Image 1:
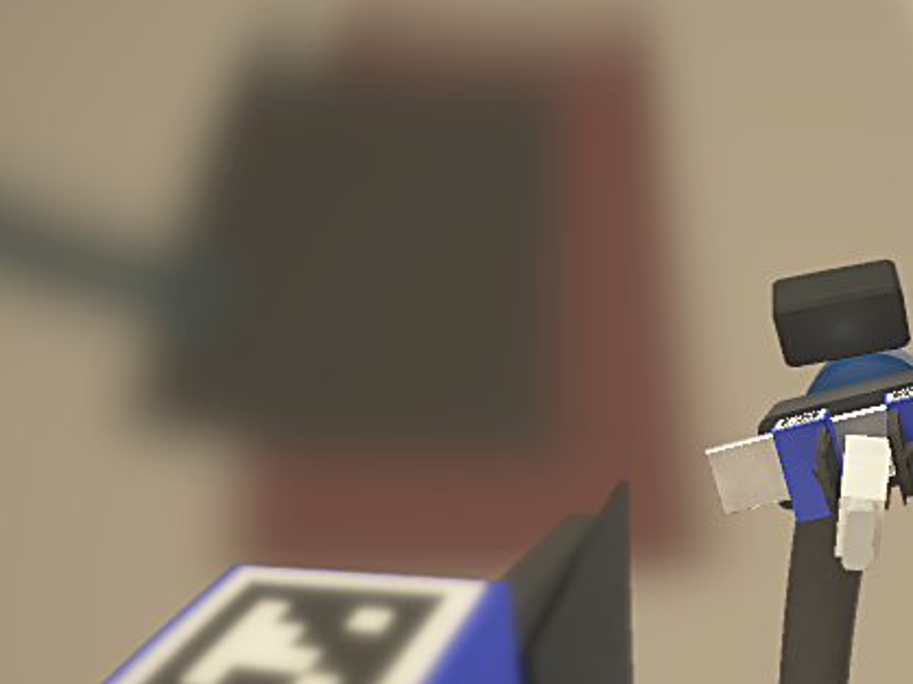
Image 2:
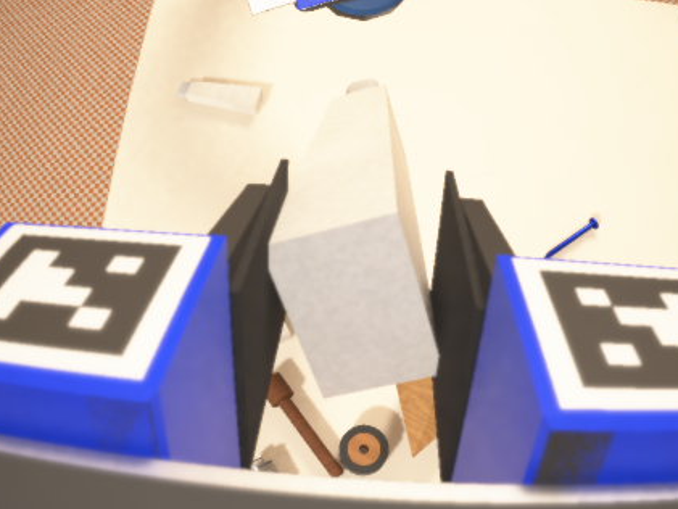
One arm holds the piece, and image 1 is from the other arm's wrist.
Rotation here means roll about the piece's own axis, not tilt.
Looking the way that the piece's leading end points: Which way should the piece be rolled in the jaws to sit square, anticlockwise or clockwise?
Clockwise
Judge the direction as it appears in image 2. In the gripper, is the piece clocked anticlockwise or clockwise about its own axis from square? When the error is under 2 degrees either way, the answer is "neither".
Anticlockwise
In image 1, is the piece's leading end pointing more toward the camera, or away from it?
Toward
